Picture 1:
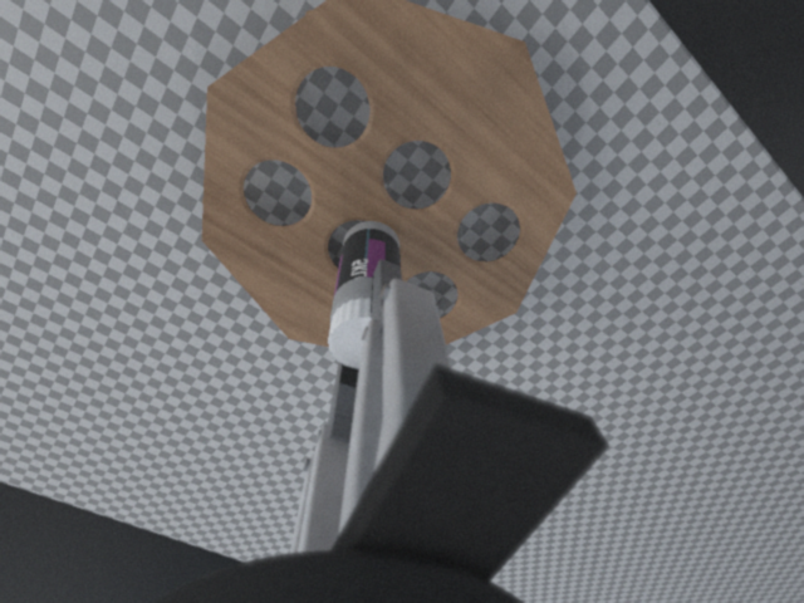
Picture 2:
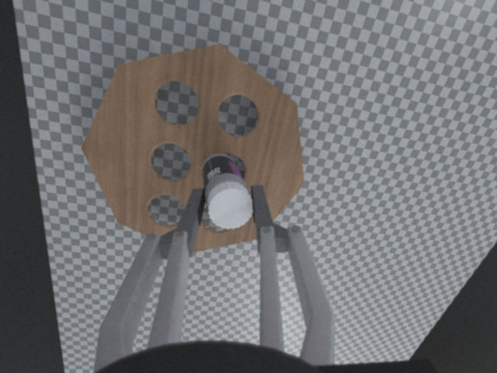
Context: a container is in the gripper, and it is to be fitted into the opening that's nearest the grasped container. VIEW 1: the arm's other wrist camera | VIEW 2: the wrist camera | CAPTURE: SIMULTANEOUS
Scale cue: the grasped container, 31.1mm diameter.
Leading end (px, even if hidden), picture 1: [371, 245]
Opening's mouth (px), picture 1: [358, 250]
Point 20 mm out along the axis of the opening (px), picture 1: [356, 266]
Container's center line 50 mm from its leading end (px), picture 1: [368, 300]
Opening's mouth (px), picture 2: [227, 171]
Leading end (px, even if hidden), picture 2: [218, 169]
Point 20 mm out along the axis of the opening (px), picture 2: [228, 180]
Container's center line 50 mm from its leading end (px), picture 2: [225, 190]
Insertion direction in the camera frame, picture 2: [-0.10, -0.43, 0.90]
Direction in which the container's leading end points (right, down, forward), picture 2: [-0.20, -0.39, 0.90]
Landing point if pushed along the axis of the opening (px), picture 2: [218, 167]
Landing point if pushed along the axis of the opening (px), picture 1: [372, 241]
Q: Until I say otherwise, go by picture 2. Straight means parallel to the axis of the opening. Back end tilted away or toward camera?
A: toward
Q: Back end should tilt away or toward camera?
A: away
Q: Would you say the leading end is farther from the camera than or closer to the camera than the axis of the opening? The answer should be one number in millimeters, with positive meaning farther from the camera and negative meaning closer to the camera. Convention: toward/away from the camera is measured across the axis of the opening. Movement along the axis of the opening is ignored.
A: -5
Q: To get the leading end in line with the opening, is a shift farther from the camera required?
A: Yes
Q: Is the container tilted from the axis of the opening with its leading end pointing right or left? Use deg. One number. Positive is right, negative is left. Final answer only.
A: -6
